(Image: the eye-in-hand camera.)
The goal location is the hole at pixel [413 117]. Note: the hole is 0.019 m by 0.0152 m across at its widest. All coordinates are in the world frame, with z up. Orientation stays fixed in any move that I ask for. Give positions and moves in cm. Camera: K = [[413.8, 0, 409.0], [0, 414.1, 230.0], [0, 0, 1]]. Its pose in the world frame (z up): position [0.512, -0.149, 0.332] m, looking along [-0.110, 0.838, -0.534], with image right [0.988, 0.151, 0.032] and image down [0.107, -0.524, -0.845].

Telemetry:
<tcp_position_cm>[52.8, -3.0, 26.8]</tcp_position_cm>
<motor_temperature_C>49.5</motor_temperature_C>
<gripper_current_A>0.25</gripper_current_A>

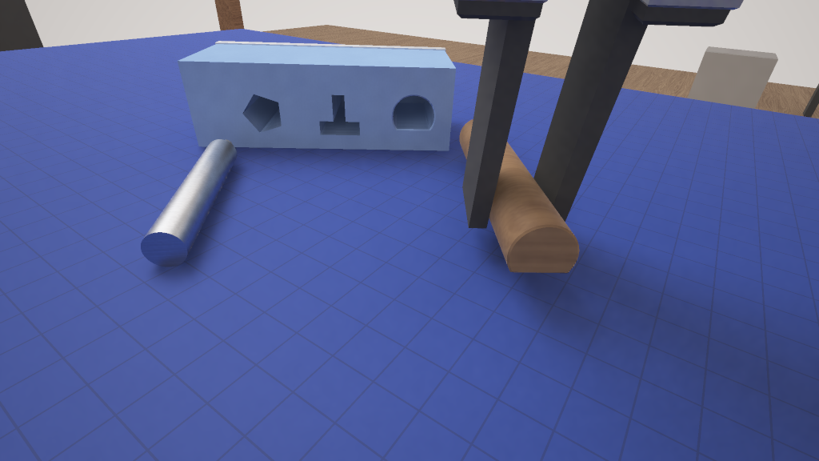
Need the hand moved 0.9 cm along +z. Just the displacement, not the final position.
[0.0, 0.0, 0.9]

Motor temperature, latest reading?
49.5 C

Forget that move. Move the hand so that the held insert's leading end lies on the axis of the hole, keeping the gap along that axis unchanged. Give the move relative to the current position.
[-2.8, -0.5, 0.5]
